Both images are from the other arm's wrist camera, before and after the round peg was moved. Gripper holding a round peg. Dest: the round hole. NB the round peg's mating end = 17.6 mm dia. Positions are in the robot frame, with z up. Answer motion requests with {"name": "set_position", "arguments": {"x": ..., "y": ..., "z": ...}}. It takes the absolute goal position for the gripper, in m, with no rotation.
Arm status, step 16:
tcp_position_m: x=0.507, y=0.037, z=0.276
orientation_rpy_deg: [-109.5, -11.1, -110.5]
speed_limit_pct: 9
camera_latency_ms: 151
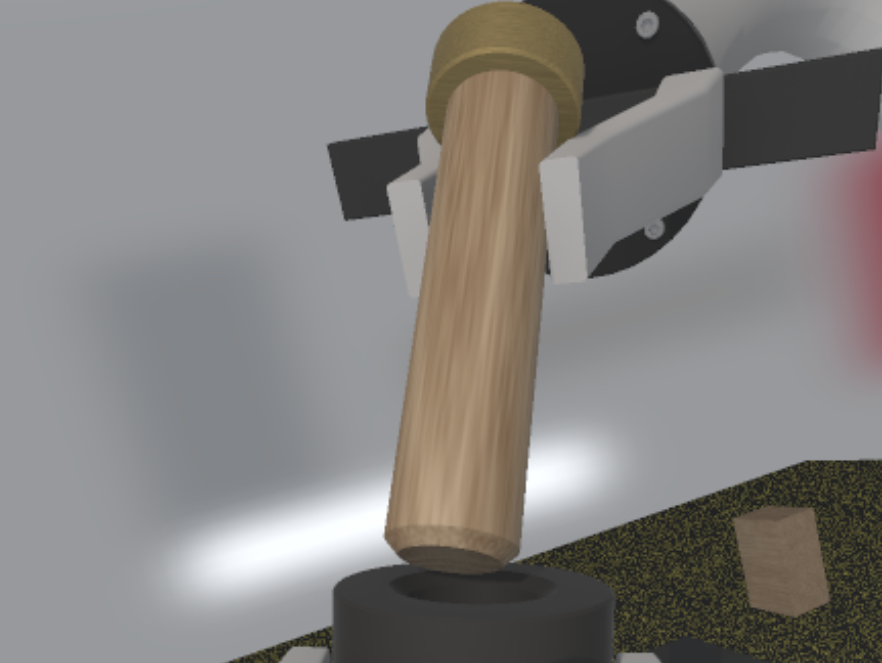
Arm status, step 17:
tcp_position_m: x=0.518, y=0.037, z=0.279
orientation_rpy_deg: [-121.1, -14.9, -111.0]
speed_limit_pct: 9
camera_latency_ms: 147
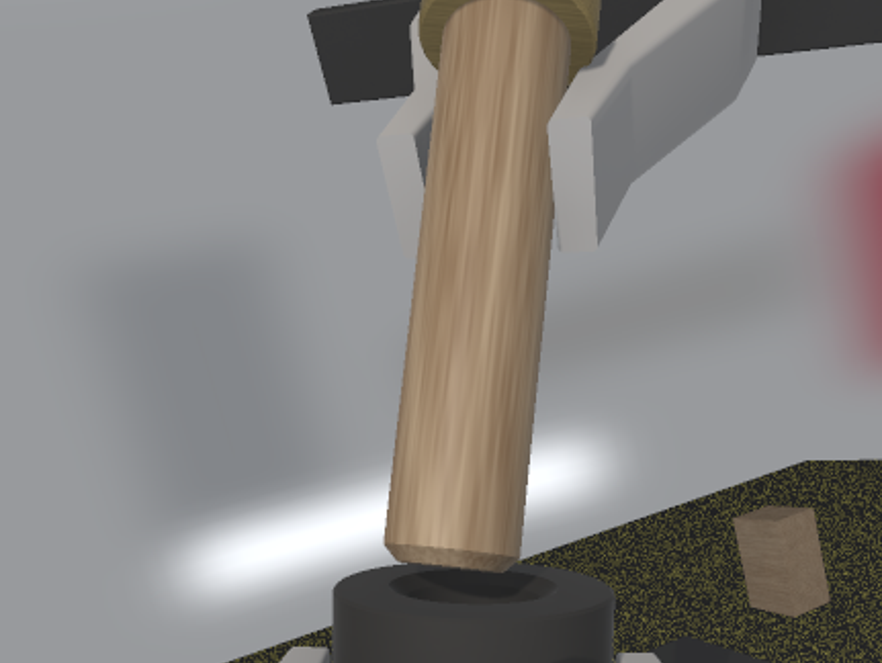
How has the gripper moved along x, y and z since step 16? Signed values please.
x=0.011, y=0.000, z=0.003
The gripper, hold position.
{"name": "set_position", "arguments": {"x": 0.518, "y": 0.037, "z": 0.279}}
